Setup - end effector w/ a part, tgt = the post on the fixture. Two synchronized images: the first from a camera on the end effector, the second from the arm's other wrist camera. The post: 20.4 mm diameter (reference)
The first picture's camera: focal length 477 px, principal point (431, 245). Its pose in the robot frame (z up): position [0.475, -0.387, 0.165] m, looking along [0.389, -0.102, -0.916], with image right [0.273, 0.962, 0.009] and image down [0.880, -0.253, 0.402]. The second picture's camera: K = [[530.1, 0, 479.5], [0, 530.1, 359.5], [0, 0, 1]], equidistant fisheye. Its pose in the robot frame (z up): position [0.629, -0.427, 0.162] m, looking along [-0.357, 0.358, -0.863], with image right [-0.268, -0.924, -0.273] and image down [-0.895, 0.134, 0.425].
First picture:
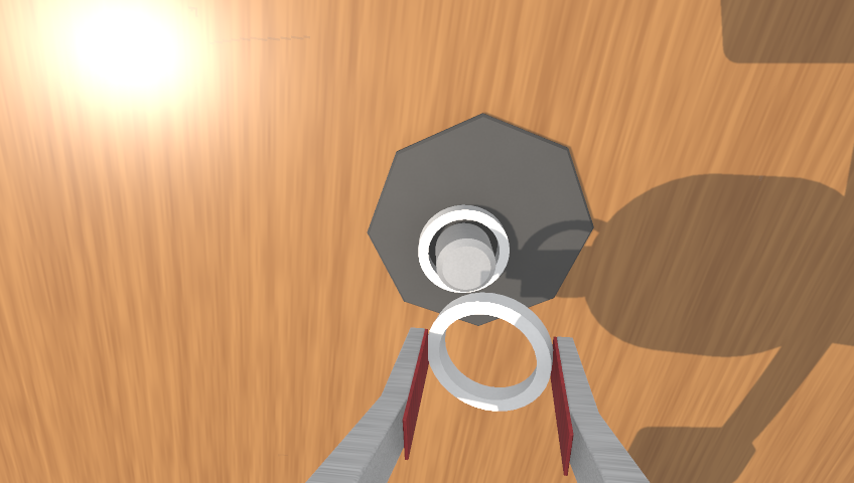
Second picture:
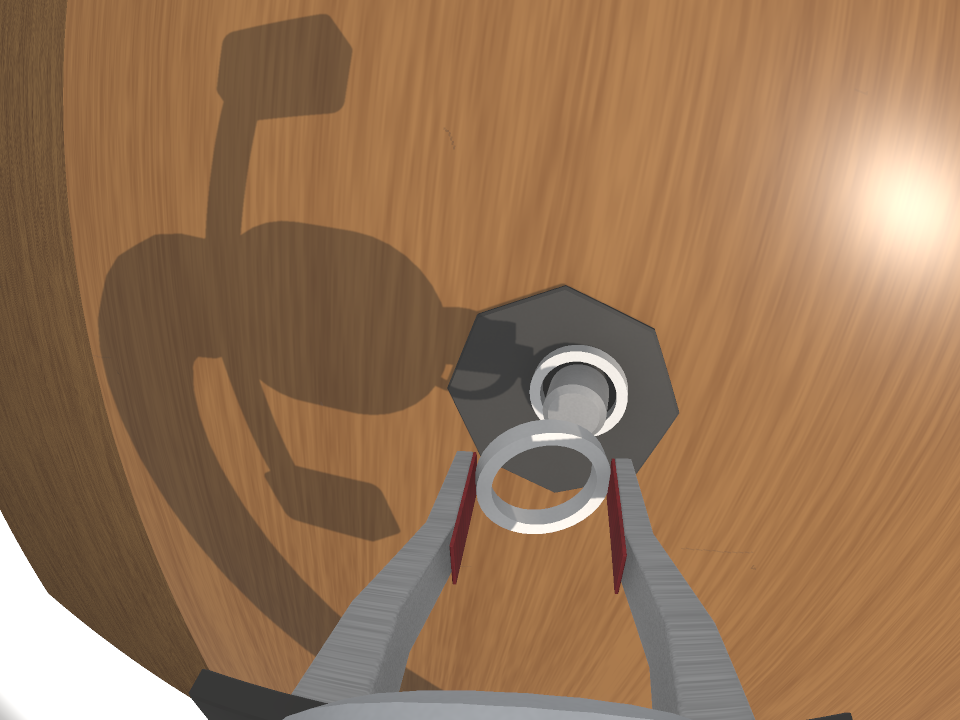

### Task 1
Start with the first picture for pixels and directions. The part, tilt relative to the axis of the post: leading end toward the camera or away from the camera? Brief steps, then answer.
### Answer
Leading end at (490, 347)
10 mm back along its center line: (482, 368)
If it were straight, that would be at (495, 370)
The difference has a component of 3.3 px toward the camera
At about 3.21 px/mm, that's 3.3 / 3.21 = 1.0 mm
Its back end leans asin(1.0 / 10) = 6° that way, so its leading end points away from the camera
Answer: Away
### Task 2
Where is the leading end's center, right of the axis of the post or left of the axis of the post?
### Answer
Right
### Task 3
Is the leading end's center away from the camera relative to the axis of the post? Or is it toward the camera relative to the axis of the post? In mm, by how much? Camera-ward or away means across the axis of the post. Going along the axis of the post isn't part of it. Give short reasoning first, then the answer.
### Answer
The first picture: leading end at (490, 347), post at (466, 268)
The second picture: leading end at (541, 472), post at (573, 416)
Let g be the gap along the axis, d the offset away from the first picture's camera, and s the offset to the right in the first picture
s ≈ 2.7 mm
In the first picture it looks 22.1 mm out along the axis: 0.45 g + 0.89 d - 0.02 s = 22.1
In the second picture it looks 15.6 mm out along the axis: 0.53 g - 0.81 d + 0.26 s = 15.6
Solving: g = 37.3 mm, d = 6.0 mm
Answer: 6.0 mm away
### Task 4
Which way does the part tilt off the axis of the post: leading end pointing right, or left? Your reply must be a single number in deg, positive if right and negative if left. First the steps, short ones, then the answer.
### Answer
Leading end at (490, 347)
10 mm back along its center line: (482, 368)
If it were straight, that would be at (495, 370)
The difference has a component of 12.4 px left
At about 3.98 px/mm, that's 12.4 / 3.98 = 3.1 mm
Its back end leans asin(3.1 / 10) = 18° that way, so its leading end points right
Answer: 18
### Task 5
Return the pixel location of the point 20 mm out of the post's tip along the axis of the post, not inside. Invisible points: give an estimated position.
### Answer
(471, 298)
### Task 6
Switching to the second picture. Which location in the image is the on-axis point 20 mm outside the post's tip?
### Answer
(564, 453)
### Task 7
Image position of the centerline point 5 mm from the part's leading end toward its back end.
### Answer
(544, 486)
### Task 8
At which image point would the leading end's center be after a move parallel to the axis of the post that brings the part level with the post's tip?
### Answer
(562, 400)
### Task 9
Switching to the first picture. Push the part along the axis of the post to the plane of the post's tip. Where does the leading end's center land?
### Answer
(477, 282)
